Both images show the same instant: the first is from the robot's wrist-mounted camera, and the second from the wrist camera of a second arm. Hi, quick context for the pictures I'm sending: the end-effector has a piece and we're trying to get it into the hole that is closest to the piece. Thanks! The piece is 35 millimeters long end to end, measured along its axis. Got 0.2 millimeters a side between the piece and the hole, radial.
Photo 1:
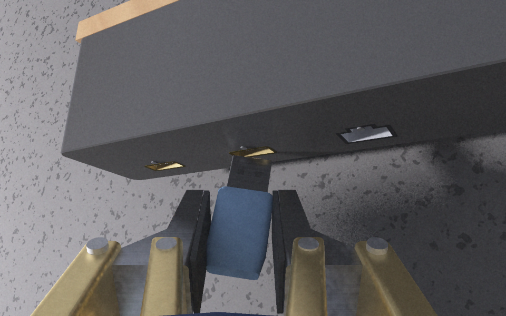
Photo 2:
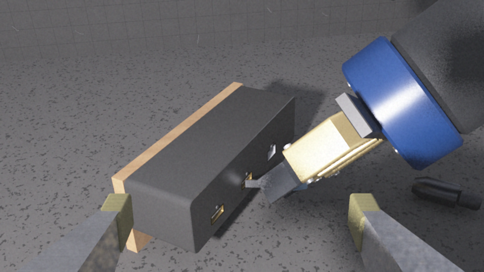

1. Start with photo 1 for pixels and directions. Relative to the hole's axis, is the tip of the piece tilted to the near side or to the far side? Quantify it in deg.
far side, 15°
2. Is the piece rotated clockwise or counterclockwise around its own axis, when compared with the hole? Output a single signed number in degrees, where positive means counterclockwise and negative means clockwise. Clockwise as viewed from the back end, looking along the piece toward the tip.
-30
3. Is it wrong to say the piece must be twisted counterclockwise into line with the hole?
No
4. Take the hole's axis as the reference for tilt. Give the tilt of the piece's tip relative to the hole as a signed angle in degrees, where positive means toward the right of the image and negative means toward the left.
+7°
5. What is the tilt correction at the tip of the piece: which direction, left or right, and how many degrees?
Left, 7°
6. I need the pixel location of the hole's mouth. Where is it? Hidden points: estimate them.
[252, 152]
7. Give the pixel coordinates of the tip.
[252, 161]
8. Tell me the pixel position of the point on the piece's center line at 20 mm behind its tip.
[241, 220]
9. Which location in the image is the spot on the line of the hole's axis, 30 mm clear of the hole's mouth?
[249, 252]
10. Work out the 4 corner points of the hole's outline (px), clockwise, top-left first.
[231, 152], [266, 147], [274, 152], [239, 157]
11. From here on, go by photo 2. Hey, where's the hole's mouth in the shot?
[246, 180]
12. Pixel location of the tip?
[250, 183]
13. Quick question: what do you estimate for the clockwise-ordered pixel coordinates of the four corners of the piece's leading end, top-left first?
[244, 180], [255, 179], [255, 186], [245, 187]
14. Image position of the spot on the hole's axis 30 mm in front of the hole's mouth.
[291, 194]
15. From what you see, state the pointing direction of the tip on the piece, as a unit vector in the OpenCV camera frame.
[-0.84, 0.04, 0.53]
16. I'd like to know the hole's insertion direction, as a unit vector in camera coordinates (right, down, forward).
[-0.88, -0.22, 0.43]
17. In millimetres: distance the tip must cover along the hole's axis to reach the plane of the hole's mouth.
2.5 mm
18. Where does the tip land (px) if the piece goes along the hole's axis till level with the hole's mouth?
[246, 182]
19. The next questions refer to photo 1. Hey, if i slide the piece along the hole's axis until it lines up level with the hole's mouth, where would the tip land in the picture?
[252, 153]
